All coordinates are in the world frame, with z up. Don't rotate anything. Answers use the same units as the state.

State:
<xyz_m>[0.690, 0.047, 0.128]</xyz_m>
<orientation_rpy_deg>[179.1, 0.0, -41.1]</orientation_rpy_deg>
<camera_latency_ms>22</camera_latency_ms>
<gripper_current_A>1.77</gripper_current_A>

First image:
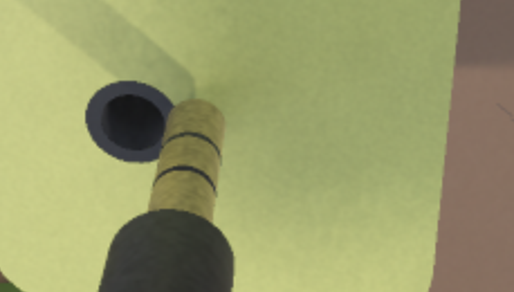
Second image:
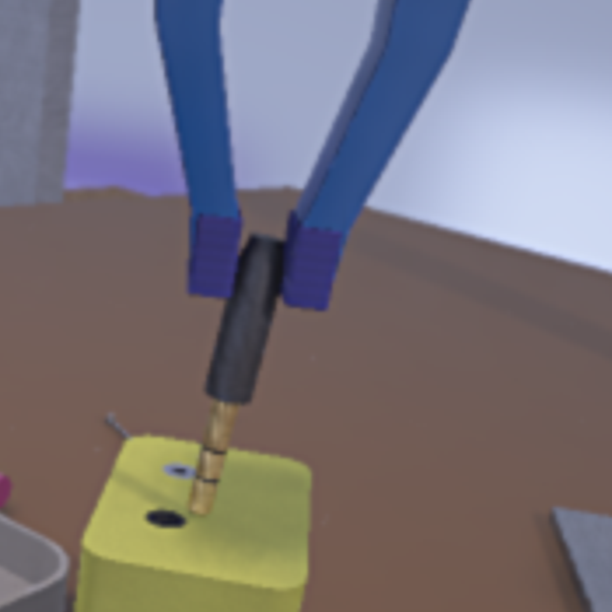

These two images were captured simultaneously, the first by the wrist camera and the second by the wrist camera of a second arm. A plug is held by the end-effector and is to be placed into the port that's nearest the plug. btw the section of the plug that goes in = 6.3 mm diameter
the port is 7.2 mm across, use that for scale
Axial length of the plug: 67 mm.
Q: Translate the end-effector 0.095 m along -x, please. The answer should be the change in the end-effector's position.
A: [-0.095, 0.000, 0.000]

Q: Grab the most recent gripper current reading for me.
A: 1.77 A

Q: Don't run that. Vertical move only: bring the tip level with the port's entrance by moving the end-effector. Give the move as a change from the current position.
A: [0.000, 0.000, -0.002]
